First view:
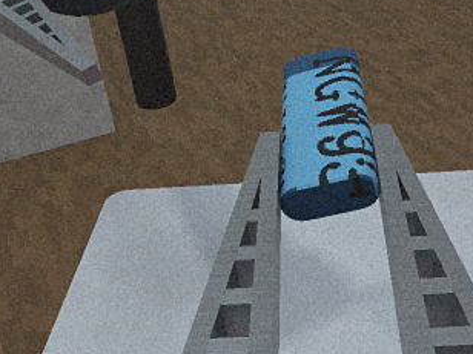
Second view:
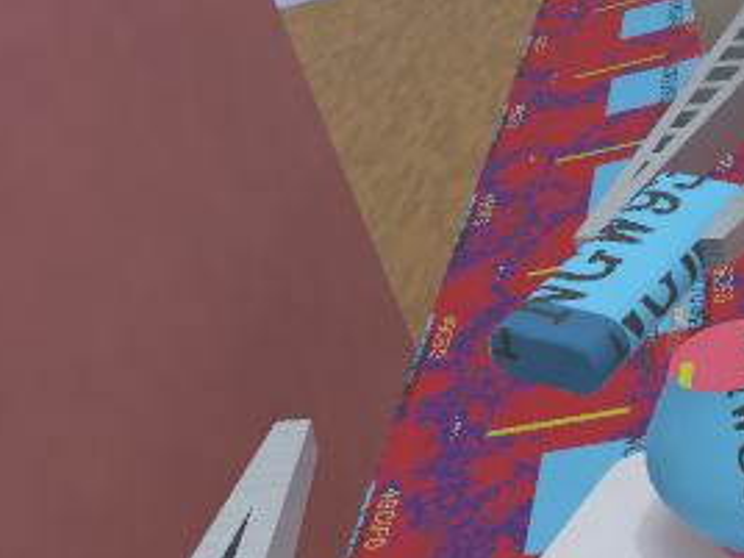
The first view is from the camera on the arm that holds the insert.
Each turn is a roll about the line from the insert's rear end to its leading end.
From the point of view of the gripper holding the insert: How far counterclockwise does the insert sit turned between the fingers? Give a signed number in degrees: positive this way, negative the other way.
11
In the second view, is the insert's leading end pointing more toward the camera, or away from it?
Toward
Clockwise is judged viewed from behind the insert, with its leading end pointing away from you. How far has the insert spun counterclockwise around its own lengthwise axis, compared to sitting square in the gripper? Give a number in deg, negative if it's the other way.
11
